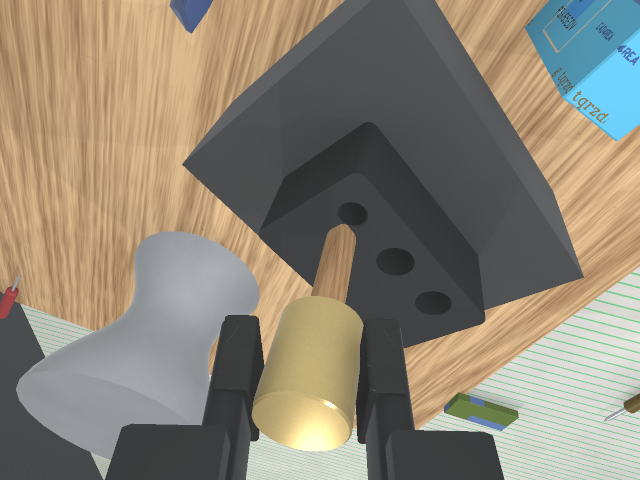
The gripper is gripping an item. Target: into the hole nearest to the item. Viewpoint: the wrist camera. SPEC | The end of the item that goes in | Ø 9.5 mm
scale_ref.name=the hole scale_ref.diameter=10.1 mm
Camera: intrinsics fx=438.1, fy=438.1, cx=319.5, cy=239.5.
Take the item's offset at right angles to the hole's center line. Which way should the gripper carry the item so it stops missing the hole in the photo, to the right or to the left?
It should carry it to the right.
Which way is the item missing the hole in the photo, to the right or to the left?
It's missing it to the left.
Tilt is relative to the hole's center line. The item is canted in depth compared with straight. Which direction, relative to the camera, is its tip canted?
Away from the camera
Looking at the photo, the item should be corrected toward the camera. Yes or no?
No
